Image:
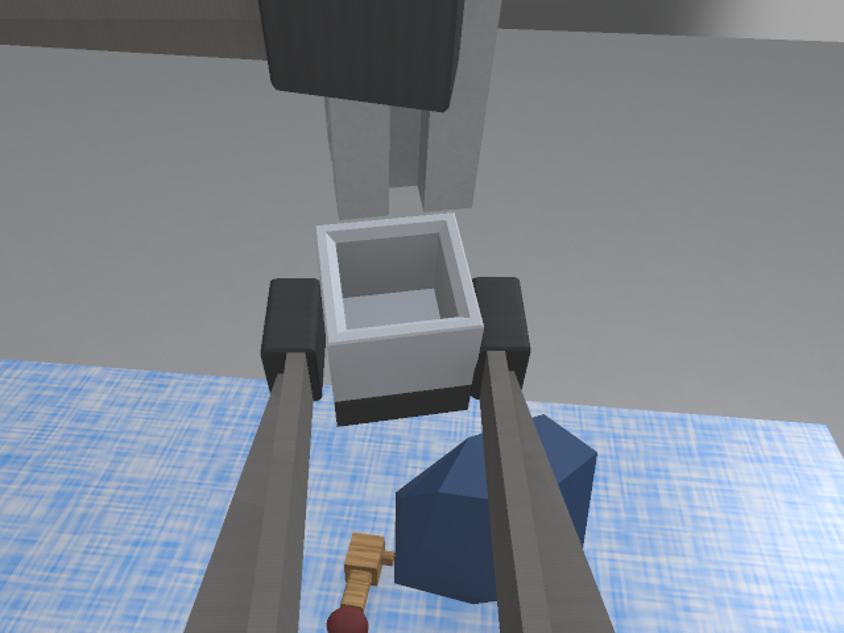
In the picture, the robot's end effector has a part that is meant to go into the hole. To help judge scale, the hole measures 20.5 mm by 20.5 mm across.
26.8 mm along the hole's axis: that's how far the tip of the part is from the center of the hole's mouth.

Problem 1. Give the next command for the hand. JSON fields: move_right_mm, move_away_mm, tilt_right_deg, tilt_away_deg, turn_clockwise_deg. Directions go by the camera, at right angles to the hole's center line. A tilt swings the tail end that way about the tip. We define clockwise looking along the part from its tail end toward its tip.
{"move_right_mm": 0.0, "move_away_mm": 0.0, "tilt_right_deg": 0, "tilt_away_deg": 0, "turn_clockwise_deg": 0}
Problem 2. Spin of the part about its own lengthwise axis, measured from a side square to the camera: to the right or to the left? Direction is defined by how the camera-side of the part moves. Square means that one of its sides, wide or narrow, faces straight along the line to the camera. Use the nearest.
Right
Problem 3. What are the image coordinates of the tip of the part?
(396, 167)
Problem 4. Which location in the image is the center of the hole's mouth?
(395, 273)
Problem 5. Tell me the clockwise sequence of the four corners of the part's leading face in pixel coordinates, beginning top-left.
(326, 129), (447, 119), (472, 207), (338, 220)
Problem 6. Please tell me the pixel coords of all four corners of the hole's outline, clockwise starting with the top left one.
(334, 237), (439, 227), (459, 311), (346, 324)
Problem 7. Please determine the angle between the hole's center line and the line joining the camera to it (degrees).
38.2 degrees
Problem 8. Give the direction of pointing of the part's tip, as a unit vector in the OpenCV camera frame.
[-0.04, 0.57, 0.82]
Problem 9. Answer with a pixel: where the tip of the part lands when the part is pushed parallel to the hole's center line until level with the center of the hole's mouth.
(395, 273)
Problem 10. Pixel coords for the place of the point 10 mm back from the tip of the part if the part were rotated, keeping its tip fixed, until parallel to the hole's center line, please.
(397, 115)
